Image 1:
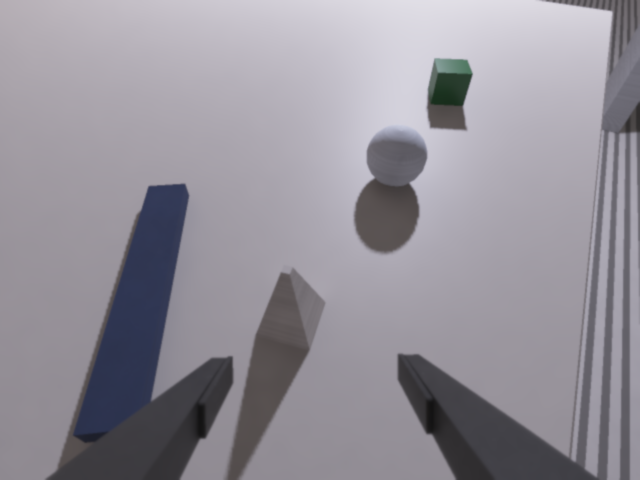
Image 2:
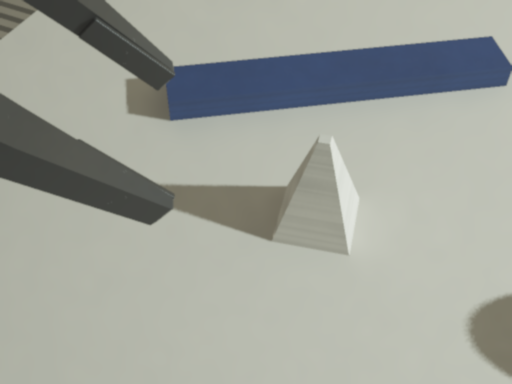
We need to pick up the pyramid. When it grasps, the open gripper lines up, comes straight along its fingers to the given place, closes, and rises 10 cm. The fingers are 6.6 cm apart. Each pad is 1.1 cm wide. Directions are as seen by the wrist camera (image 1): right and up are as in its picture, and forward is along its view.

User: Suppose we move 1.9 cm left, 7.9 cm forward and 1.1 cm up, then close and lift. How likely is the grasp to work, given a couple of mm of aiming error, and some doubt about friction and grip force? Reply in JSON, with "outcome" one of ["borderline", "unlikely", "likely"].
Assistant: {"outcome": "likely"}
